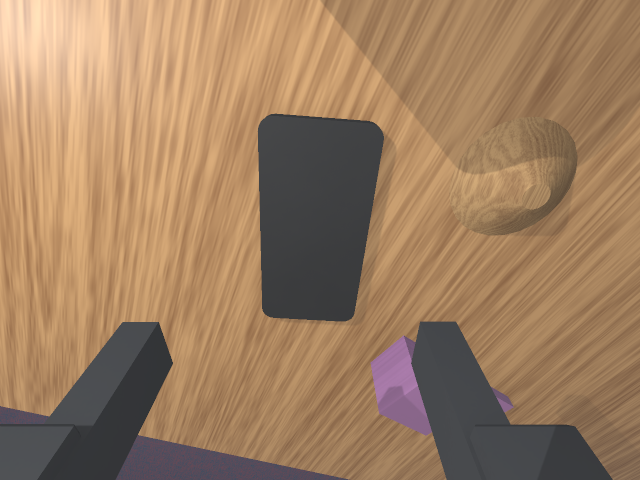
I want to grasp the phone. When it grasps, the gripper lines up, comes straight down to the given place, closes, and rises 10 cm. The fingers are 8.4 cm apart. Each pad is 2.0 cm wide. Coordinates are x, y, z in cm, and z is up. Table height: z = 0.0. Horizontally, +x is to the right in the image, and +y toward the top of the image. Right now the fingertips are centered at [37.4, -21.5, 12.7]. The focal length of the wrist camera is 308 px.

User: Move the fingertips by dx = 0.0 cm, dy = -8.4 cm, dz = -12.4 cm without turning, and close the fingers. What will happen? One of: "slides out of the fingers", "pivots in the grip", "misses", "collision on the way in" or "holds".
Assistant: holds
